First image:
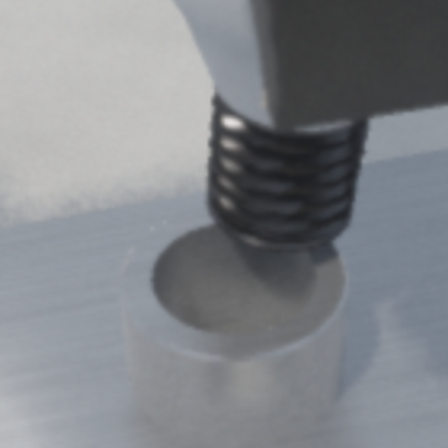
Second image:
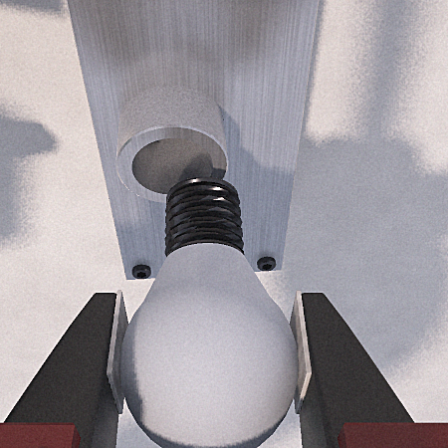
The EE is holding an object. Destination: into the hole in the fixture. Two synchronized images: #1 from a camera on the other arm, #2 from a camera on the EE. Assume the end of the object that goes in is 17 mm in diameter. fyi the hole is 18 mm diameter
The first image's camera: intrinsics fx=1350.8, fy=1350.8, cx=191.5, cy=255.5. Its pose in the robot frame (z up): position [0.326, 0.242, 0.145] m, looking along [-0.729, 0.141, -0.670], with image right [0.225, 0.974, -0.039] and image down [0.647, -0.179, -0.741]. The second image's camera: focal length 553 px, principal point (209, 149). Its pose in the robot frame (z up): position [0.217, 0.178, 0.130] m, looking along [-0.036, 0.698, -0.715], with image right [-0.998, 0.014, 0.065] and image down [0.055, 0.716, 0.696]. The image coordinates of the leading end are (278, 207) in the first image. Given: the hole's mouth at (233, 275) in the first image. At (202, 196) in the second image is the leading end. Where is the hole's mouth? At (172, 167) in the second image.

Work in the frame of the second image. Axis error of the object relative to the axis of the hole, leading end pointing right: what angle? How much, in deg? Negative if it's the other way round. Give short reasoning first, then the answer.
Leading end at (202, 196)
50 mm back along its center line: (212, 439)
If it were straight, that would be at (219, 430)
The difference has a component of 7.4 px left
At about 6.04 px/mm, that's 7.4 / 6.04 = 1.2 mm
Its back end leans asin(1.2 / 50) = 1° that way, so its leading end points right
Answer: +1
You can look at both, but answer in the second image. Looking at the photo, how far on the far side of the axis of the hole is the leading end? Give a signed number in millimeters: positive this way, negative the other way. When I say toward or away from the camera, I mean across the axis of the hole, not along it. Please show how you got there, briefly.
The second image: leading end at (202, 196), hole at (172, 167)
The first image: leading end at (278, 207), hole at (233, 275)
Let g be the gap along the axis, d the offset away from the second image's camera, and s the offset to the right in the second image
s ≈ 6.4 mm
In the second image it looks 6.8 mm out along the axis: 0.72 g + 0.69 d - 0.02 s = 6.8
In the first image it looks 5.2 mm across the axis (right is positive): 0.97 d - 0.22 s = 5.2
Solving: g = 3.1 mm, d = 6.8 mm
Answer: +6.8
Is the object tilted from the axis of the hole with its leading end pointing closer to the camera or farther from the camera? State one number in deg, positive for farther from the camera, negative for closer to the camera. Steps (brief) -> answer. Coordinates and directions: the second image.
If it were straight, the object would be seen about 49° from end-on
It's seen about 55° from end-on
Its back end leans 55 - 49 = 6° farther from the camera, so its leading end points closer to the camera
Answer: -6
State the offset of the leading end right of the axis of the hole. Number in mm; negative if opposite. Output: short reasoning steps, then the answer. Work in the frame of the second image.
Leading end at (202, 196), hole at (172, 167)
Gap along the axis ≈ 3.1 mm
Pushed straight in, it lands at (201, 186)
Its miss has a component of 28.0 px right
Scale that way ≈ 4.42 px/mm
Offset = 28.0 / 4.42 = 6.3 mm
Answer: +6.3
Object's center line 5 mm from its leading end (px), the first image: (282, 172)
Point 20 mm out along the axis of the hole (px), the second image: (174, 241)
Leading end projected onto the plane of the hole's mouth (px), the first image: (278, 228)
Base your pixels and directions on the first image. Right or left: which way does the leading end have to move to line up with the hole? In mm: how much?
Left, 5.0 mm
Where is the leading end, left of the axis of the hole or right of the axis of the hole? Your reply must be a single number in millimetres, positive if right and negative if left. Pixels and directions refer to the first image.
+5.0
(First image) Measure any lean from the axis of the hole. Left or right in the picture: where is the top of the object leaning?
Right
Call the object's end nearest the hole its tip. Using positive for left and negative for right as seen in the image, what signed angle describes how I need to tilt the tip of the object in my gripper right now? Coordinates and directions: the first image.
-6°
